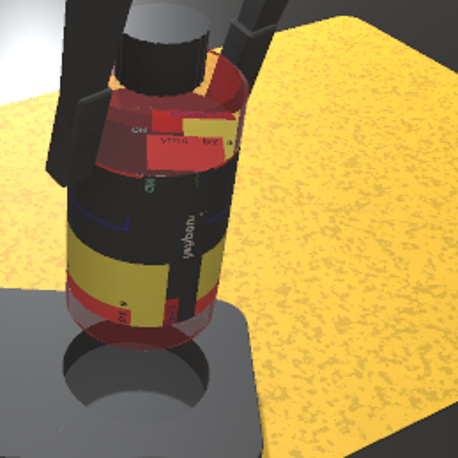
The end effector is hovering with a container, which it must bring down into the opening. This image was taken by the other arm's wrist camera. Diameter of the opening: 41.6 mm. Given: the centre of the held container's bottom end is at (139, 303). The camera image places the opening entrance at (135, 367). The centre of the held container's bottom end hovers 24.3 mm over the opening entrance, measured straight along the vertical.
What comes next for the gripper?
It's lined up and straight, so push it straight in.
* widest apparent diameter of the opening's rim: 147 px
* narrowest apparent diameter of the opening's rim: 105 px
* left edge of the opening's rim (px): (63, 359)
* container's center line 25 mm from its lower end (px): (145, 228)
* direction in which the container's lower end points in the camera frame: [0.00, 0.76, 0.65]
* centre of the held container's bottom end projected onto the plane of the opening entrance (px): (133, 367)
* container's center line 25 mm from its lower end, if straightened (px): (146, 229)
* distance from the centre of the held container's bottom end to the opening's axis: 1 mm
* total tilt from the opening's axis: 1 deg
